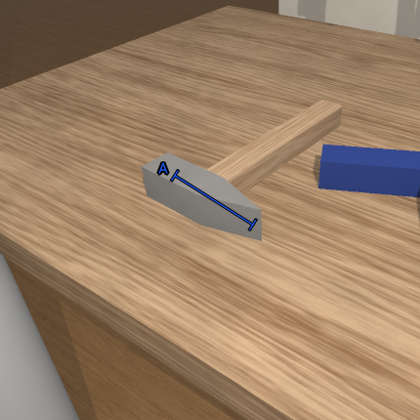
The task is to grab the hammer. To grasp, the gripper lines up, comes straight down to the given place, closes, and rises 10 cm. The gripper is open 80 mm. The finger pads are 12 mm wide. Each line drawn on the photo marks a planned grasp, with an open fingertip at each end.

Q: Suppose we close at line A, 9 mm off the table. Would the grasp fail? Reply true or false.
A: true
